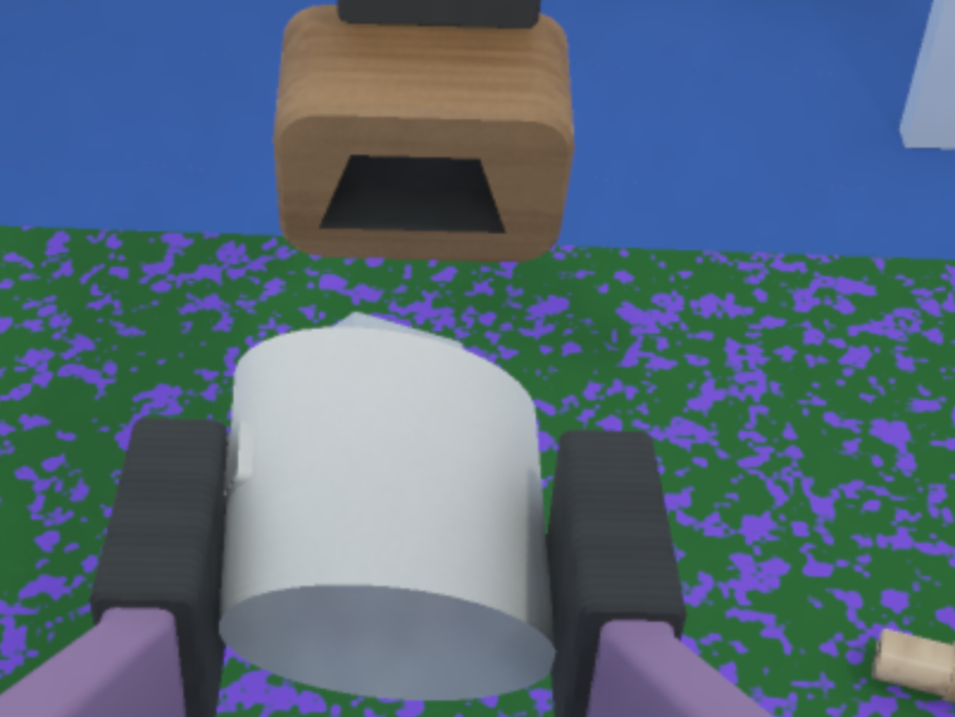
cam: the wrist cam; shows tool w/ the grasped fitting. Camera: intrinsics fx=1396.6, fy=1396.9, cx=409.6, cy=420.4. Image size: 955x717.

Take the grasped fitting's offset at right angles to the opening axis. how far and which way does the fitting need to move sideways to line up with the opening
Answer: 2 mm right
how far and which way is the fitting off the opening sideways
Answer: 2 mm left
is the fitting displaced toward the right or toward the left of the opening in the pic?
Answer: toward the left
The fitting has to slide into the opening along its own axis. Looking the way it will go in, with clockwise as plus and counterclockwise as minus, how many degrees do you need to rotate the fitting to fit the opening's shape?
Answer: -25°
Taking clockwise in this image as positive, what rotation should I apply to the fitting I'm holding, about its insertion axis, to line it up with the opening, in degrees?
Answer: -25°
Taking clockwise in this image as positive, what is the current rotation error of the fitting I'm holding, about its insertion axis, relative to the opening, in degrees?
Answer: +25°
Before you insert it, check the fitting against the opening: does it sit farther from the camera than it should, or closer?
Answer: Farther
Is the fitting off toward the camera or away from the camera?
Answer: away from the camera
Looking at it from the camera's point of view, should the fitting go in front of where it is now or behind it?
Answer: front
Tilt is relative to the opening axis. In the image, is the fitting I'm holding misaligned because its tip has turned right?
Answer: No
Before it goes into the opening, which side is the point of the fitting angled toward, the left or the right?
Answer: It's angled toward the left.
